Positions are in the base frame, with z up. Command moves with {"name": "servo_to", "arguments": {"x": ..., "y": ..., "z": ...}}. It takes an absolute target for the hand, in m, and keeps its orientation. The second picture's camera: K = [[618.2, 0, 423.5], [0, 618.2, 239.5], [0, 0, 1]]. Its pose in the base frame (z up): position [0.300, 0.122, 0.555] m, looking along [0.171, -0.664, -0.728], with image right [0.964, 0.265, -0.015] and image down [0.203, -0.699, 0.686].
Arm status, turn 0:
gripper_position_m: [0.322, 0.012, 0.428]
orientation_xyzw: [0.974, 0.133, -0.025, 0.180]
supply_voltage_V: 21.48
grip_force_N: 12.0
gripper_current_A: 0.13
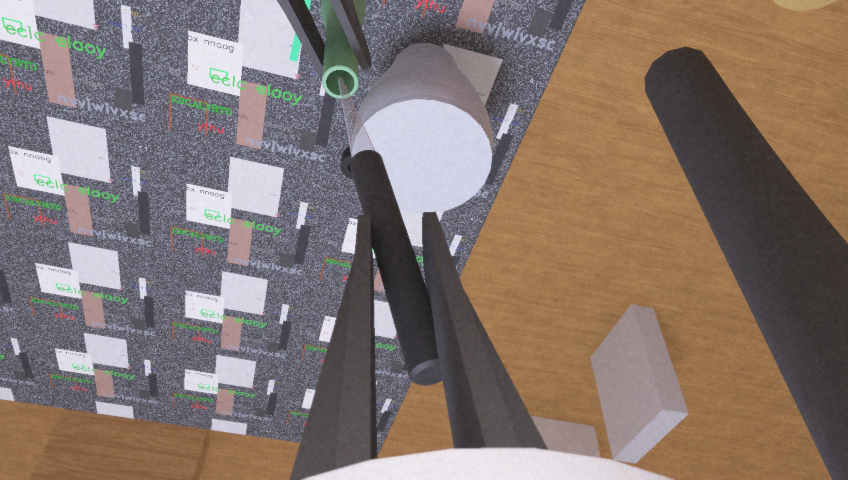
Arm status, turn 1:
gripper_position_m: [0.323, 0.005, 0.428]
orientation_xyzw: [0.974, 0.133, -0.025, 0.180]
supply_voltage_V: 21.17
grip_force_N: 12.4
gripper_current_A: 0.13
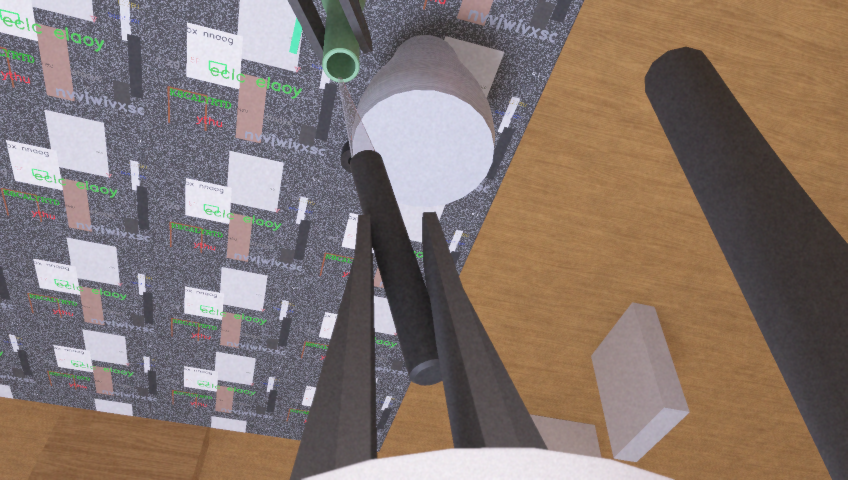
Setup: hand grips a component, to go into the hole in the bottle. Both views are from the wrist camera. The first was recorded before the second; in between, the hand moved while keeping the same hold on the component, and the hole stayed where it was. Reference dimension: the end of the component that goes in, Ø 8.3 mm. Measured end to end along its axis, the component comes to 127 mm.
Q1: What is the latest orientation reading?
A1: [0.974, 0.133, -0.025, 0.180]
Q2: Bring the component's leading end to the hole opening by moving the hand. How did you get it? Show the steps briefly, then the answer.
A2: Now at [0.323, 0.005, 0.428]
Move by [-0.001, -0.002, -0.014]
x: 0.323 - 0.001 = 0.322
y: 0.005 - 0.002 = 0.003
z: 0.428 - 0.014 = 0.414
Final answer: {"name": "servo_to", "arguments": {"x": 0.322, "y": 0.003, "z": 0.414}}
